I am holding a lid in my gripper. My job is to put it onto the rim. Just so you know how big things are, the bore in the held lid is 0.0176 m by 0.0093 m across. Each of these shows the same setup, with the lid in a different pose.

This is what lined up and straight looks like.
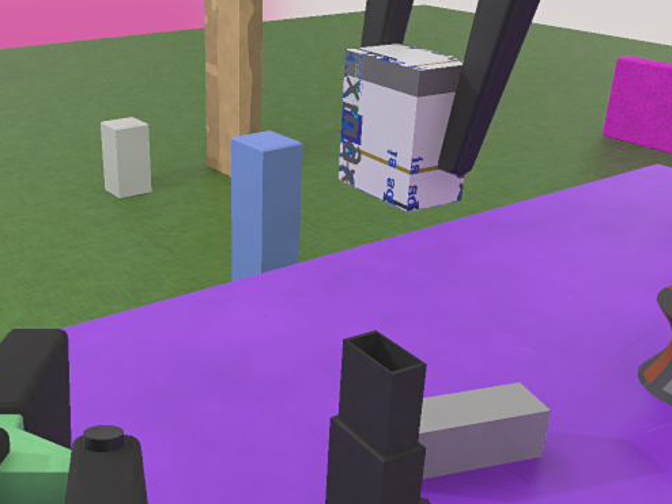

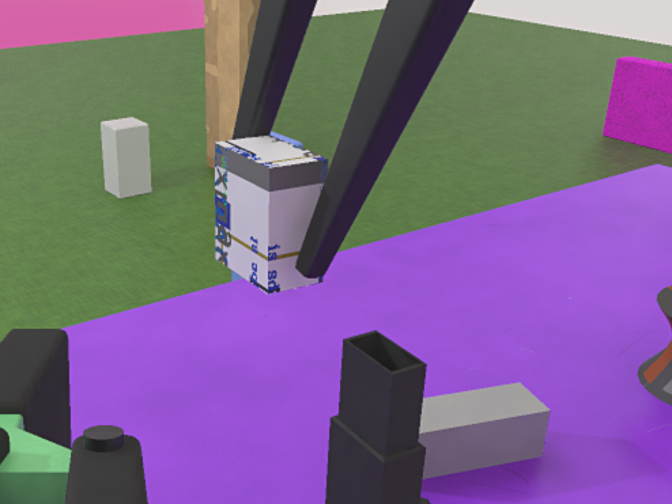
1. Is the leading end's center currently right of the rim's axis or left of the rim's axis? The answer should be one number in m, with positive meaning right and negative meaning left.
-0.024
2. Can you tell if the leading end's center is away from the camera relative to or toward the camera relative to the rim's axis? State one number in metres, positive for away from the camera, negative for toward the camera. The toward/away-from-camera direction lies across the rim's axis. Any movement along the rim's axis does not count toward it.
0.001
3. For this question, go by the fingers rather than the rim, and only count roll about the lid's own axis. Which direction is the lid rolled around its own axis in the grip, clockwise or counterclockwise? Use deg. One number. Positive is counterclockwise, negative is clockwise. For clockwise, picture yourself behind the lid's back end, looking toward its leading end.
-0.1
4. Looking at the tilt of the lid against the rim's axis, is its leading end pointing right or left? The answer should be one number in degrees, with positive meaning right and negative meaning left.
0.2
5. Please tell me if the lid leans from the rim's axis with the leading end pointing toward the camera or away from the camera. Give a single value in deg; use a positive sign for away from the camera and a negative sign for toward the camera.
-1.8
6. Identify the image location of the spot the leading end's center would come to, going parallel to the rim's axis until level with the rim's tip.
[266, 342]
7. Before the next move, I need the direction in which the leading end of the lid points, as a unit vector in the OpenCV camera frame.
[0.00, 0.90, 0.43]
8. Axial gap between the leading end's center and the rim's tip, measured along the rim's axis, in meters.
0.016 m

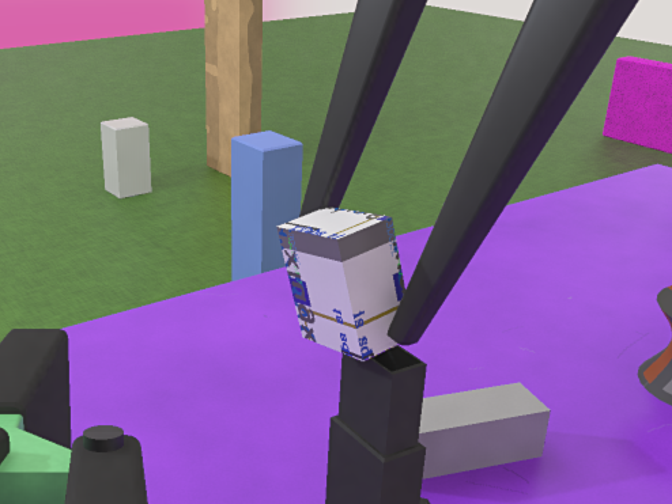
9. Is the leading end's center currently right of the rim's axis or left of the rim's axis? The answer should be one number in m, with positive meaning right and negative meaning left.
-0.006
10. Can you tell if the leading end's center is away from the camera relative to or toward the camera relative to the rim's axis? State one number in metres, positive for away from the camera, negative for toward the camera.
-0.004
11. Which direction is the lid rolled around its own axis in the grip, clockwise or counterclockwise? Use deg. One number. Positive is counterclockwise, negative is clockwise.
-0.9
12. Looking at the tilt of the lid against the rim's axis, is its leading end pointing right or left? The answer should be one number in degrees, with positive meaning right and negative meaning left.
14.5
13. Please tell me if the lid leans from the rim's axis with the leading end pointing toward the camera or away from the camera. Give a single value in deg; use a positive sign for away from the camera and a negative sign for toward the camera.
-4.0
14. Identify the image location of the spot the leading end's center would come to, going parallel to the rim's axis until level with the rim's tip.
[355, 357]
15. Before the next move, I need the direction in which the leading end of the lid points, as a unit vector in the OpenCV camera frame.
[0.23, 0.91, 0.35]
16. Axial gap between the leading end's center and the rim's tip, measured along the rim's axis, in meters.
0.005 m

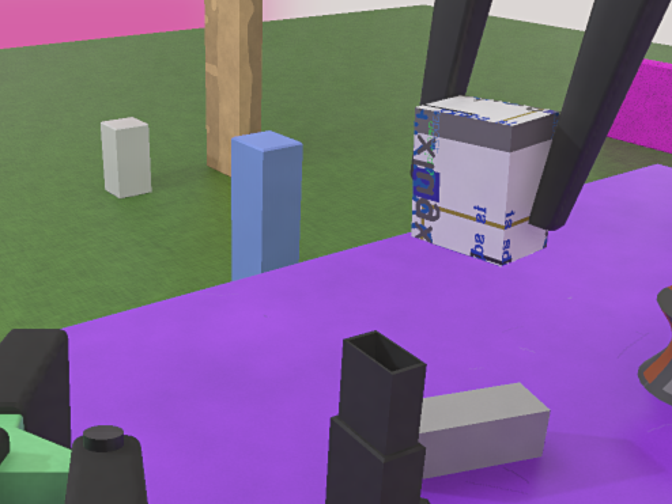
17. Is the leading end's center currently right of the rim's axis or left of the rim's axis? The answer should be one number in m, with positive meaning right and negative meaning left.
0.015
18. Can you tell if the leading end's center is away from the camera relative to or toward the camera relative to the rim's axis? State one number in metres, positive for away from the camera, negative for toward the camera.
-0.004
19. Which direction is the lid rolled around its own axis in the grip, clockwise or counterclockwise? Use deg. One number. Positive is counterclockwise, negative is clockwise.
-1.2
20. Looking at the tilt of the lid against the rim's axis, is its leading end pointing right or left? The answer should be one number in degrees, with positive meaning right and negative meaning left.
3.7
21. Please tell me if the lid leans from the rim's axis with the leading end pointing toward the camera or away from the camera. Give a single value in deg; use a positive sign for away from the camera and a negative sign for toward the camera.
-0.3
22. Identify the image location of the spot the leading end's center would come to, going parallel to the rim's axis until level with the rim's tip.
[460, 369]
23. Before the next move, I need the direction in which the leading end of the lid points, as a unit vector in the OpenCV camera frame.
[0.06, 0.90, 0.44]
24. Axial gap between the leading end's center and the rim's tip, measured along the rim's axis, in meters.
0.027 m

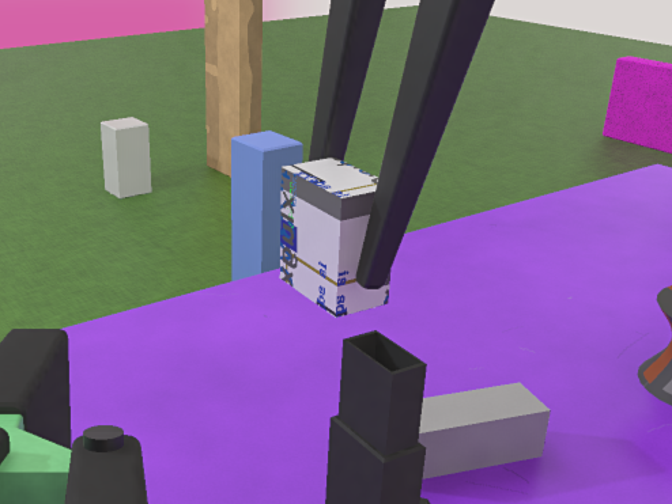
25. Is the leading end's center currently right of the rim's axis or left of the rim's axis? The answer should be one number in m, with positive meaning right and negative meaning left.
-0.011
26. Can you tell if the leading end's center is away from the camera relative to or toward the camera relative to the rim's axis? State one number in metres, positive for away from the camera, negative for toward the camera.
0.004
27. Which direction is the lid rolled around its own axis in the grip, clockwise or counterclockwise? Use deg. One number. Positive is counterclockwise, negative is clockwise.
8.9
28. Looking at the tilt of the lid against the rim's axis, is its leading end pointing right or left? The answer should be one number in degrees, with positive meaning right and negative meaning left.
0.4
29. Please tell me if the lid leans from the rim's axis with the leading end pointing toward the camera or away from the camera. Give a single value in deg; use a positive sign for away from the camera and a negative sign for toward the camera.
0.7
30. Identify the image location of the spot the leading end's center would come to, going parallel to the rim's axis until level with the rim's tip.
[329, 339]
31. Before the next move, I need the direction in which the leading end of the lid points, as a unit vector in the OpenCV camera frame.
[0.01, 0.88, 0.47]
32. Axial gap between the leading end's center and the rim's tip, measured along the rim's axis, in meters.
0.011 m

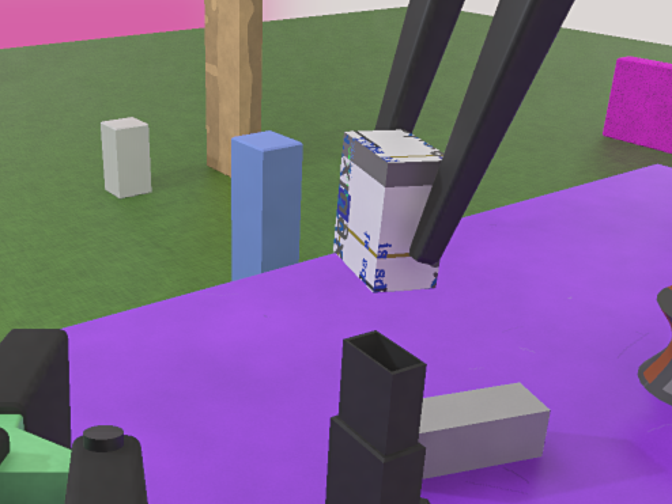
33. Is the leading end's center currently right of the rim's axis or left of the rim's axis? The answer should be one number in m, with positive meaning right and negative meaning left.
-0.002
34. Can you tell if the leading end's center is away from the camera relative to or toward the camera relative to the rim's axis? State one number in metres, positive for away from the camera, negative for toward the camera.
-0.002
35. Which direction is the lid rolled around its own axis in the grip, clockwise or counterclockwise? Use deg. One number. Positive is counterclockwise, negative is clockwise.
0.0
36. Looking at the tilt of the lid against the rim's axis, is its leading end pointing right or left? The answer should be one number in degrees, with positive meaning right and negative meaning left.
-1.9
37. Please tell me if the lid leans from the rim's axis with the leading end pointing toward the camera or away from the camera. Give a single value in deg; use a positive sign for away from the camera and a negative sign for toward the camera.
-1.2
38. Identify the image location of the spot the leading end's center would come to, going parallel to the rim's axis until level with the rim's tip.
[375, 355]
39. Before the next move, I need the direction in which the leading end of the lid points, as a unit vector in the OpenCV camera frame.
[-0.04, 0.89, 0.45]
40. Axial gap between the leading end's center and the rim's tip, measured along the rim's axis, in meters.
0.019 m
